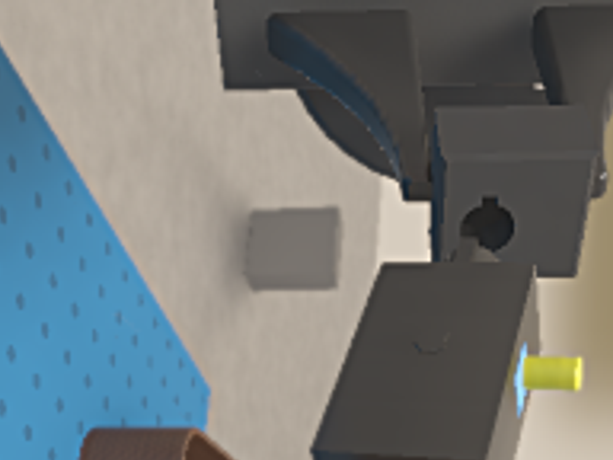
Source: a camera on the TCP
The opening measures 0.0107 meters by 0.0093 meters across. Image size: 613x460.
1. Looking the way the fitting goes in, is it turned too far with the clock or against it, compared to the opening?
Against it

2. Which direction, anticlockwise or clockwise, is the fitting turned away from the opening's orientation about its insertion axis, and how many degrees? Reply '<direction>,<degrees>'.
anticlockwise,9.5

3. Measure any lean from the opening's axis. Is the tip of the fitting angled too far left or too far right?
Too far right

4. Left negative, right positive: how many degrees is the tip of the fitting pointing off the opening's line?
16.3°

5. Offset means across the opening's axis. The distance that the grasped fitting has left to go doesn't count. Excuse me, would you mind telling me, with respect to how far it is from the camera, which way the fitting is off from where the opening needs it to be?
Too near the camera

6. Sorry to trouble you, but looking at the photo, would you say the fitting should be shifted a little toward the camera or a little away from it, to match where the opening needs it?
away

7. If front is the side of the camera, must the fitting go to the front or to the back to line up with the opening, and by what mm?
To the back, 9.9 mm.

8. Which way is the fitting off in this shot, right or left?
It's off to the left.
